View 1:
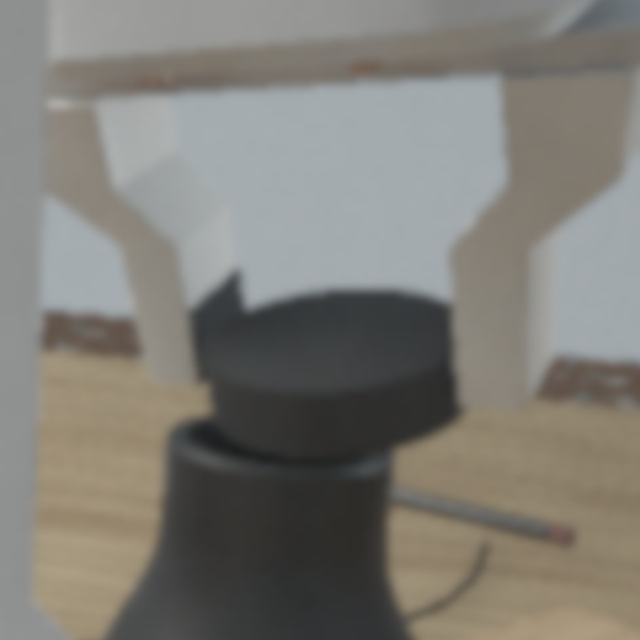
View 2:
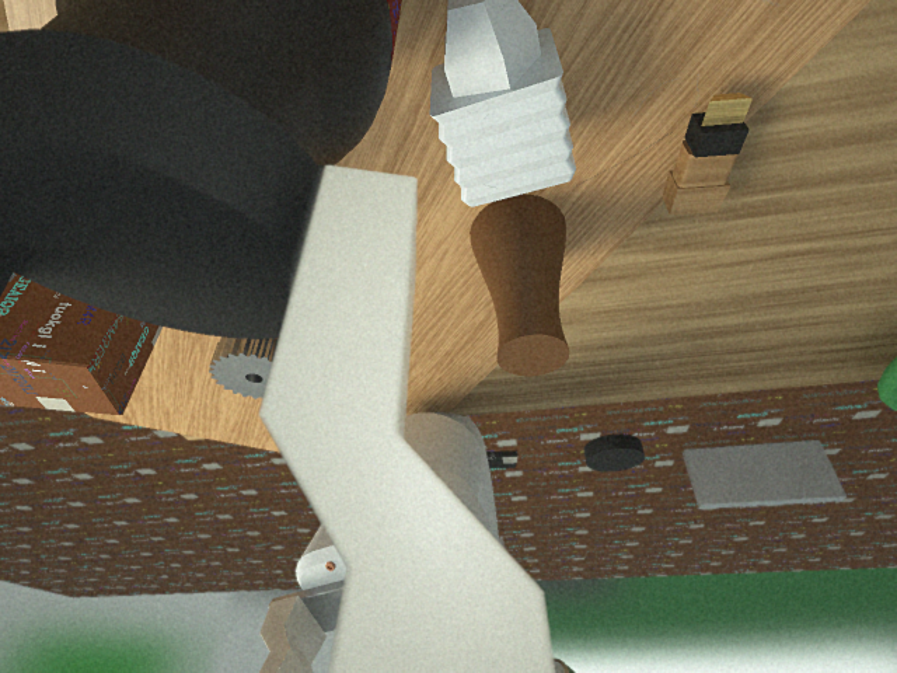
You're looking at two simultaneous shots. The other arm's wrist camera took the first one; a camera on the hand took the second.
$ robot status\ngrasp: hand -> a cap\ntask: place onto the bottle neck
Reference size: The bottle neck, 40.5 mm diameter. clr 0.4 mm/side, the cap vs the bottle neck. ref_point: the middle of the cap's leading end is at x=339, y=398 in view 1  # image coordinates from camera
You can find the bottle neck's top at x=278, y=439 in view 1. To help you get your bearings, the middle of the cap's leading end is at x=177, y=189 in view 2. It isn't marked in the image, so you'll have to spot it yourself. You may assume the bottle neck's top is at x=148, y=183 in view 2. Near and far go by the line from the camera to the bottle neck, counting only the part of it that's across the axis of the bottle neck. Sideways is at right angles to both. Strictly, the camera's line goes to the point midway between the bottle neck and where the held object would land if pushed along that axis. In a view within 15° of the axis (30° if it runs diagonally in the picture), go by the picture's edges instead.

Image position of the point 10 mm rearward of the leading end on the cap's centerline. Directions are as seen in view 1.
x=334, y=347

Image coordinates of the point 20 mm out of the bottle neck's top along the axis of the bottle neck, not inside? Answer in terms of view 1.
x=286, y=329

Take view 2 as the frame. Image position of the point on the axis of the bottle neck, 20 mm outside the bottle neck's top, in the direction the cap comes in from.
x=90, y=278

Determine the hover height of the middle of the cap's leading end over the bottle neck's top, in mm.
7.9 mm

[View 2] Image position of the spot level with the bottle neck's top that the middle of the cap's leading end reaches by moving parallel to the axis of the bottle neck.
x=196, y=156

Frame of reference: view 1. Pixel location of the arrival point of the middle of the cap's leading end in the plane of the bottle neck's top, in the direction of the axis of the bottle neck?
x=336, y=441

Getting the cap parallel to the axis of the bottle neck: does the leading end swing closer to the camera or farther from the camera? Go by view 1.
Closer

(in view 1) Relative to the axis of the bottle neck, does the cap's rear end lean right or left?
Left

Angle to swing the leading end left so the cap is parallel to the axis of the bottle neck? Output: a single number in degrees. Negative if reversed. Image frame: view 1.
10

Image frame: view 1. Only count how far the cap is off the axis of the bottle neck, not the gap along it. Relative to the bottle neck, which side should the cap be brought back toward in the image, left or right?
Left
